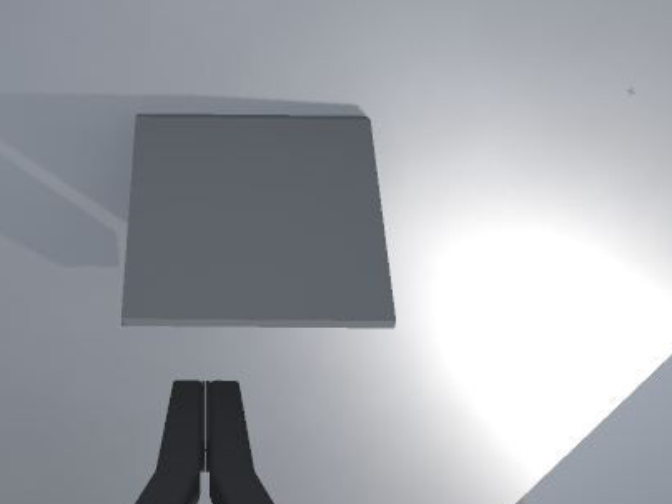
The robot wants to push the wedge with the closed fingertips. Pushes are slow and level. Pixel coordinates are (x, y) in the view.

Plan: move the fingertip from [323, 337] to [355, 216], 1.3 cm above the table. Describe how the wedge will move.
It slides, and turns counterclockwise by about 30° (seen from above).
